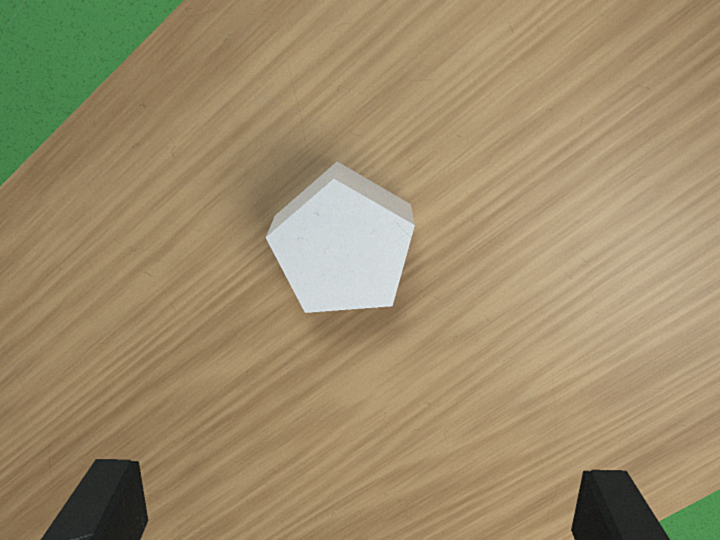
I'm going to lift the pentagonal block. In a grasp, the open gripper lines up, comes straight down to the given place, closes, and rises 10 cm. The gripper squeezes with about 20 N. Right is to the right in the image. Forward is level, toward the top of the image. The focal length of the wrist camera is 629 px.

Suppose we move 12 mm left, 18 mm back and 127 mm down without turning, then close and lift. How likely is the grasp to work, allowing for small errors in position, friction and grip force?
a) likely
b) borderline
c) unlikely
c

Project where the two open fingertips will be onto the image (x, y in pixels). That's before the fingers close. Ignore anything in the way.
[216, 315] and [458, 320]

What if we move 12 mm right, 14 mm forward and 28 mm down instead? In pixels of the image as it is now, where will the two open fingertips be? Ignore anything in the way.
[212, 379] and [596, 387]

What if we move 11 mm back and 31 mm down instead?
[182, 445] and [540, 453]
